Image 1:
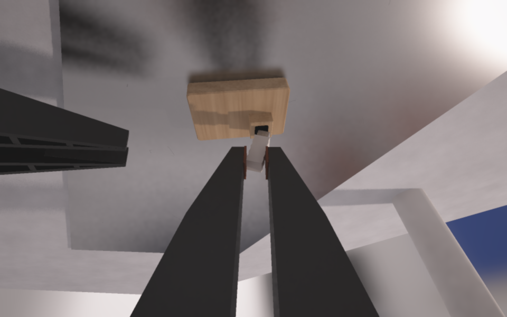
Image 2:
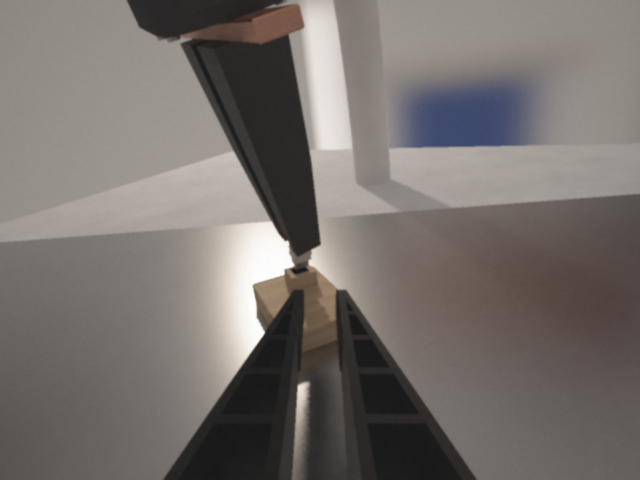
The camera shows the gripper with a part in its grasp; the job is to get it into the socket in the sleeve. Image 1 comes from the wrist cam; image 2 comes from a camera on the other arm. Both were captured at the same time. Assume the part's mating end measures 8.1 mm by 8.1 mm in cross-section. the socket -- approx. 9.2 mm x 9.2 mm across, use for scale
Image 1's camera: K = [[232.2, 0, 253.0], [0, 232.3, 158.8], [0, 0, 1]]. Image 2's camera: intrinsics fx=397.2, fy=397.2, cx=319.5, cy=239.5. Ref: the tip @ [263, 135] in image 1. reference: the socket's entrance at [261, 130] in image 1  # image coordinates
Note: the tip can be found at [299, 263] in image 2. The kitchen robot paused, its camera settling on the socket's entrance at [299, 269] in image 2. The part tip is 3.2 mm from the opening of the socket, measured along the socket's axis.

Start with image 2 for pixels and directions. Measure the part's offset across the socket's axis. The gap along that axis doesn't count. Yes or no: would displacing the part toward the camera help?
Yes

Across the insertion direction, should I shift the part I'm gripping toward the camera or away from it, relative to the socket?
I should shift it toward the camera.
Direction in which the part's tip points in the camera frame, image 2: [-0.04, 0.74, 0.67]
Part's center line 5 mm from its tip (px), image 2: [299, 257]
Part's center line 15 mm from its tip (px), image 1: [258, 151]
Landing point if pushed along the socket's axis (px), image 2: [300, 268]

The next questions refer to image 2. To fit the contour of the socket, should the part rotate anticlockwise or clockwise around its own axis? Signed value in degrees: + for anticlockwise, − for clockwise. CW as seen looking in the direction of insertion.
0.0

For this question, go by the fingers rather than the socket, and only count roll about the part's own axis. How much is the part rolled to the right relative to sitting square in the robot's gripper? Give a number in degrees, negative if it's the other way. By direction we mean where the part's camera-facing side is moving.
-0.9
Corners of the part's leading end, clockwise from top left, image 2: [291, 260], [303, 257], [308, 265], [296, 269]
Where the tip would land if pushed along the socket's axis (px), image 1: [263, 131]
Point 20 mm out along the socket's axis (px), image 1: [266, 153]

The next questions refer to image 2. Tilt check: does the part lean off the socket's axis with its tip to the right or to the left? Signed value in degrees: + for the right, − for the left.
-6.0

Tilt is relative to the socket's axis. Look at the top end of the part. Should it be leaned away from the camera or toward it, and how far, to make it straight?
Away from the camera, 20.6 degrees
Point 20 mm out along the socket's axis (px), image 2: [294, 237]
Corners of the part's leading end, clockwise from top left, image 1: [258, 129], [270, 132], [269, 140], [258, 138]

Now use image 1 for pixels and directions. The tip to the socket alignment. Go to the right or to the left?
Left

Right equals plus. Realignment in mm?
-1 mm
